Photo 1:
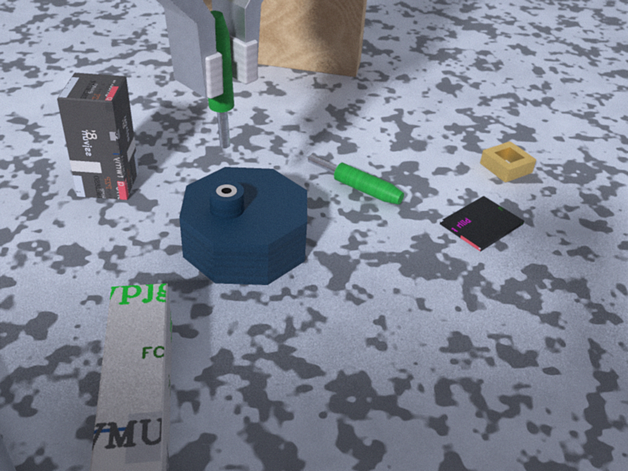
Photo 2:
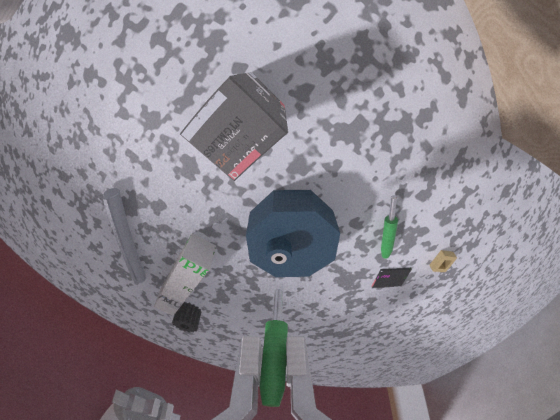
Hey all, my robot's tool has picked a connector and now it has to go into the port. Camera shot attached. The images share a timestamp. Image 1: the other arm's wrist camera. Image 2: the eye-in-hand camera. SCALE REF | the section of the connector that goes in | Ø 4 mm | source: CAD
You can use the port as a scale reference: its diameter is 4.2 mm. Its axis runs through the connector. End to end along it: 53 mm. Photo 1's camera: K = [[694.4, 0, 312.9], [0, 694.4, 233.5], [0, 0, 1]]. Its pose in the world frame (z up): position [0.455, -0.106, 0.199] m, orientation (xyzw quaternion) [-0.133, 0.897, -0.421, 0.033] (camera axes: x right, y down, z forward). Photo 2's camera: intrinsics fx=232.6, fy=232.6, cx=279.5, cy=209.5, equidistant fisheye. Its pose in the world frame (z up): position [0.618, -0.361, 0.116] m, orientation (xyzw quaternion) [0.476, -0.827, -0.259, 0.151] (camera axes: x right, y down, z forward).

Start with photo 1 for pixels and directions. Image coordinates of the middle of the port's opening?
(226, 190)
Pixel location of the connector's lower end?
(225, 146)
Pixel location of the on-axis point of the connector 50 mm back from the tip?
(214, 22)
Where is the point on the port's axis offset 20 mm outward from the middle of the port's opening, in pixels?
(225, 148)
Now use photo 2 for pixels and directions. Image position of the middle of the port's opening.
(278, 258)
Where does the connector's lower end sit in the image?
(279, 291)
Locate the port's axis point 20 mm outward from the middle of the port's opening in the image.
(278, 289)
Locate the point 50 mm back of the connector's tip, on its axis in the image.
(271, 398)
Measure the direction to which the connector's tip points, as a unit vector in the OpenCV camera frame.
[0.05, -0.57, 0.82]
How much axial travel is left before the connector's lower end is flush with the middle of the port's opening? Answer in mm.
21 mm
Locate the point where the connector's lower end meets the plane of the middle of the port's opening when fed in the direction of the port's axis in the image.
(279, 258)
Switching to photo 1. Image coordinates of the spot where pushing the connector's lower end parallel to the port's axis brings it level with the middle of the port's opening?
(226, 190)
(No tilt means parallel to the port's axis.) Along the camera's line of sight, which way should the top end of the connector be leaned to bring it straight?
Away from the camera
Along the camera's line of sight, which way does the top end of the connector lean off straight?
Toward the camera
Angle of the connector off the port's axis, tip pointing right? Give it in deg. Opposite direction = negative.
3
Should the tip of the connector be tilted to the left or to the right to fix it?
The tip should be tilted to the left.
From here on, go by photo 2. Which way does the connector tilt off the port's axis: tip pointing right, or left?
Right
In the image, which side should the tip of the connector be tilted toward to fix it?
Left
